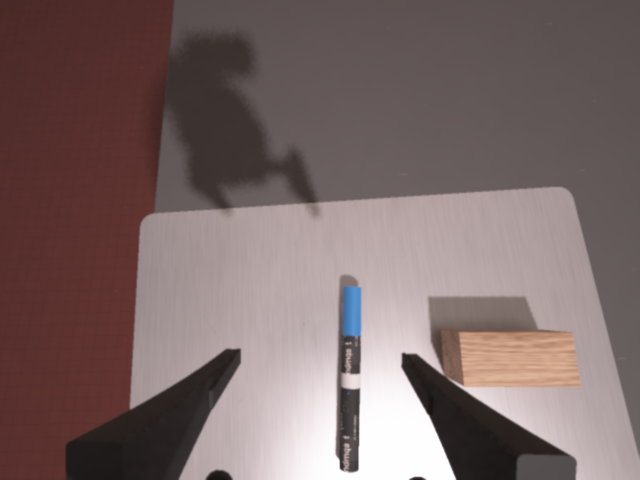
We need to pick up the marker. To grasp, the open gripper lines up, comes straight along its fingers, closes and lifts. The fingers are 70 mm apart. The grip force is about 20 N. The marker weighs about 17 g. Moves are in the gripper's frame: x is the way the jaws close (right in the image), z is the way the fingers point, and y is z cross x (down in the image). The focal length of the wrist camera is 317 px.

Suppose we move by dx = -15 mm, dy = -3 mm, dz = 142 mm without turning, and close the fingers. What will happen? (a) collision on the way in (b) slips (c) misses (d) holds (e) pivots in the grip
a

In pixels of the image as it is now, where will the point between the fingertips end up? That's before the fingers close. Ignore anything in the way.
(305, 287)

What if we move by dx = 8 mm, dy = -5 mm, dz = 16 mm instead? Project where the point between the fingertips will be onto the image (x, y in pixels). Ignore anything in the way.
(338, 334)

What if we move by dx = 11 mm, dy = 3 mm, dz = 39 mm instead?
(340, 333)

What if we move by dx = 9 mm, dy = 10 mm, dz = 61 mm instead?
(335, 332)

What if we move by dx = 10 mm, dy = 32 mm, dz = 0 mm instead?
(341, 429)
